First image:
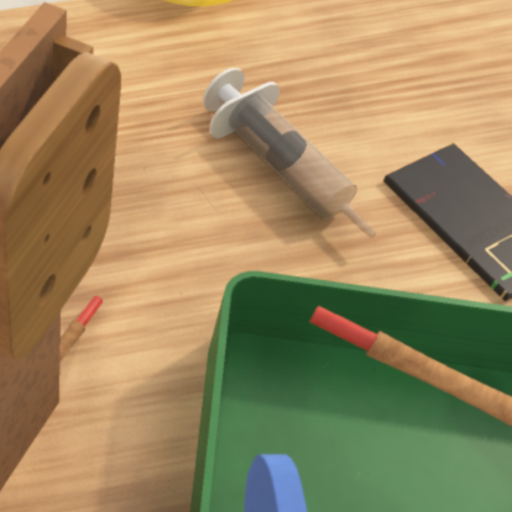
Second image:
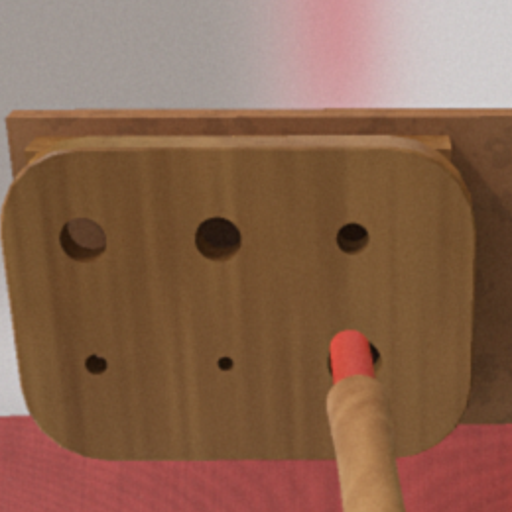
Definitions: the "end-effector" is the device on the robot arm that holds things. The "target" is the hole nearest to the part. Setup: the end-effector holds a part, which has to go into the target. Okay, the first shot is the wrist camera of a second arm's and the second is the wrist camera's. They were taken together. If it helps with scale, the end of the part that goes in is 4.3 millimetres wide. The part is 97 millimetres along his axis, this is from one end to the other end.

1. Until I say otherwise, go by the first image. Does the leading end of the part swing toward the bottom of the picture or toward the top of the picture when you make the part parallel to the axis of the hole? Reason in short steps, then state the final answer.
Leading end at [313, 313]
30 mm back along its center line: [435, 373]
If it were straight, that would be at [439, 369]
The difference has a component of 5.8 px toward the bottom of the picture
At about 4.45 px/mm, that's 5.8 / 4.45 = 1.3 mm
Its tail end leans asin(1.3 / 30) = 2° that way, so its leading end points toward the top of the picture
Answer: down

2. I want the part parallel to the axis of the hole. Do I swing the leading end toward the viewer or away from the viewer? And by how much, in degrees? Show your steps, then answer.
If it were straight, the part would be seen about 87° from end-on
It's seen about 91° from end-on
Its tail end leans 91 - 87 = 4° away from the viewer, so its leading end points toward the viewer
Answer: 4° away

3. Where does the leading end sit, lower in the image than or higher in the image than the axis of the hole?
higher

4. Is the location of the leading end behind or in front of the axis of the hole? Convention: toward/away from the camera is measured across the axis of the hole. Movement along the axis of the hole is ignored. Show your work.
The first image: leading end at [313, 313], hole at [86, 234]
The second image: leading end at [349, 347], hole at [352, 238]
Let g be the gap along the axis, d the offset away from the first image's camera, and s the offset downward in the first image
s ≈ -4.7 mm
In the first image it looks 56.5 mm out along the axis: 0.96 g + 0.28 d = 56.5
In the second image it looks 0.1 mm across the axis (right is positive): 0.77 d + 0.63 s = 0.1
Solving: g = 57.7 mm, d = 4.0 mm
Answer: behind
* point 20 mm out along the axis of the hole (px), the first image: [158, 266]
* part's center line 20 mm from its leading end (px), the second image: [361, 426]
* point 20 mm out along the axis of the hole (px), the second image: [351, 285]
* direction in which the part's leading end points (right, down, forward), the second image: [-0.09, -0.46, 0.88]
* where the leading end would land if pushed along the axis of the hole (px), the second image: [355, 197]
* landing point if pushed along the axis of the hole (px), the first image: [98, 219]

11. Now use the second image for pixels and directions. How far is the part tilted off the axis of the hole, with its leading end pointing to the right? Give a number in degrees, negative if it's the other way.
-4

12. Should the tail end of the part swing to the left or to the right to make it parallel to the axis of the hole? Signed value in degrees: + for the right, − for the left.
-4
